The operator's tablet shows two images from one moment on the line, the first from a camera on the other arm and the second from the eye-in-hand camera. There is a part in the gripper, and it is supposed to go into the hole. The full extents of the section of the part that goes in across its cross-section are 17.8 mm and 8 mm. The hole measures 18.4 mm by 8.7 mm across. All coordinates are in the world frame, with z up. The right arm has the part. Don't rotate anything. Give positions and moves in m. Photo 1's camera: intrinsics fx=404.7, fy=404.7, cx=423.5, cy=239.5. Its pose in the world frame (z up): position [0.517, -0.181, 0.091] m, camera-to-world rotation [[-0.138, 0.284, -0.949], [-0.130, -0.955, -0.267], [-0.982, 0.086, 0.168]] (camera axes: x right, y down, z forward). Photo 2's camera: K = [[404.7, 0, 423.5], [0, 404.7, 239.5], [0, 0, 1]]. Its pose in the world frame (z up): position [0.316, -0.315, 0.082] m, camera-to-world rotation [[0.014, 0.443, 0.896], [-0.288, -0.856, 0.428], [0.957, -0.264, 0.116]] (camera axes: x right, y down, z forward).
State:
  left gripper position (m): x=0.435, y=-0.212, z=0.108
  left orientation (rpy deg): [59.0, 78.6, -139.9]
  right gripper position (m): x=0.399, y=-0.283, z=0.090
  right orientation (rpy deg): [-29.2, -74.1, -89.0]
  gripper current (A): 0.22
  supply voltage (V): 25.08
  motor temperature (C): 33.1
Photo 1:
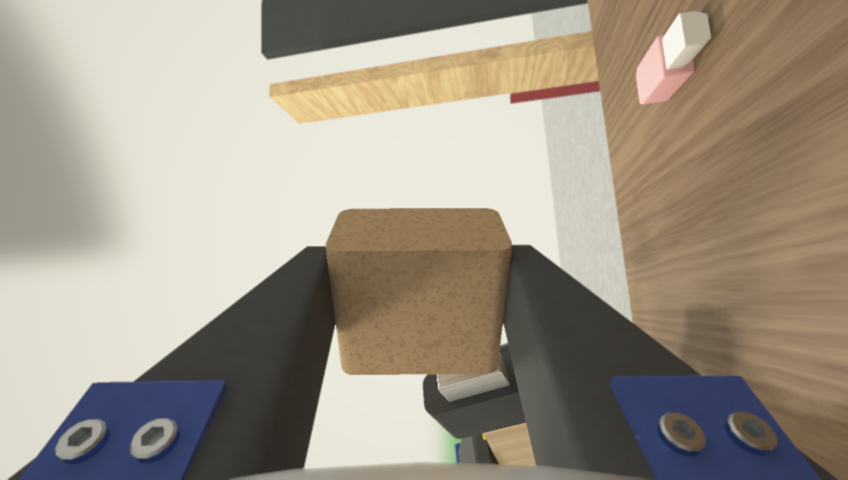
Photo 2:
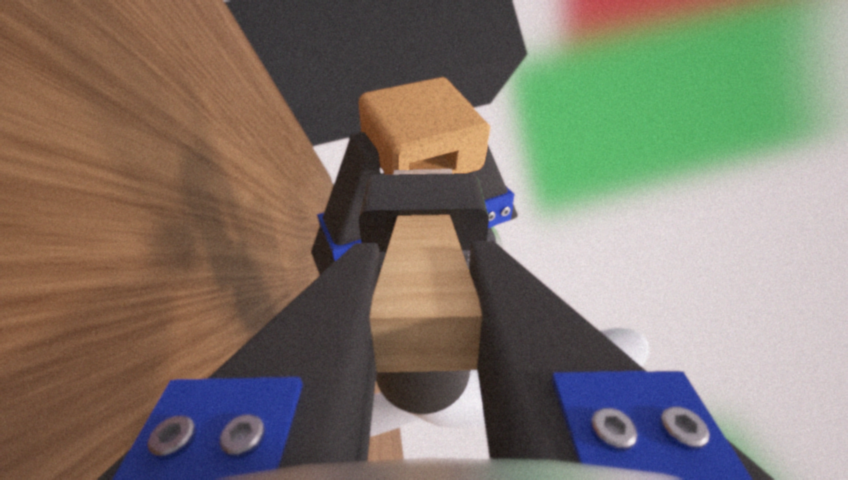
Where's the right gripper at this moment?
x=0.399, y=-0.283, z=0.090

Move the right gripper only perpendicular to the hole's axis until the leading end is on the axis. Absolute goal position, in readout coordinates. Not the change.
x=0.405, y=-0.283, z=0.098
